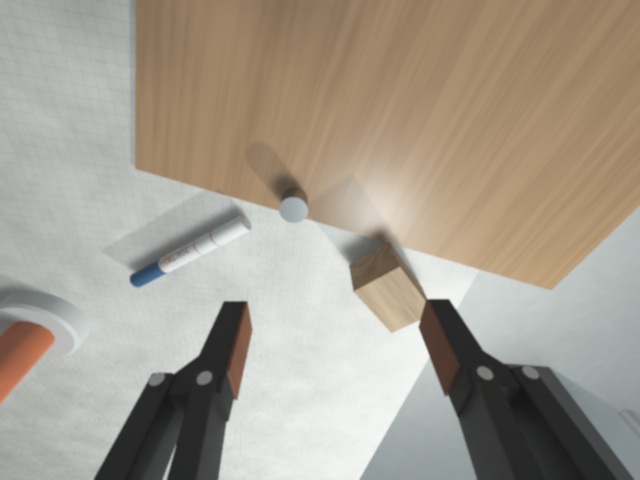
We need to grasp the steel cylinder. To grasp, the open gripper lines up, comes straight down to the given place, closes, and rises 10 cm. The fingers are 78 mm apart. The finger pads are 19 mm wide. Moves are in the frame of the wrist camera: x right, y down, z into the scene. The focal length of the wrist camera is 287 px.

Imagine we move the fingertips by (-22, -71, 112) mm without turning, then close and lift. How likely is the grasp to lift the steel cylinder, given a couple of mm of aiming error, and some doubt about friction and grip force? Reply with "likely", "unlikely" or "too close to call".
too close to call

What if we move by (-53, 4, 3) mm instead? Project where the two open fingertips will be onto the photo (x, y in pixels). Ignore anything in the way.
(137, 322) and (306, 320)

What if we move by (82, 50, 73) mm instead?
(391, 358) and (500, 356)

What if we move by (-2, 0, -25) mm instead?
(229, 334) and (441, 331)

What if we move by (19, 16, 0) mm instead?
(291, 351) and (462, 348)
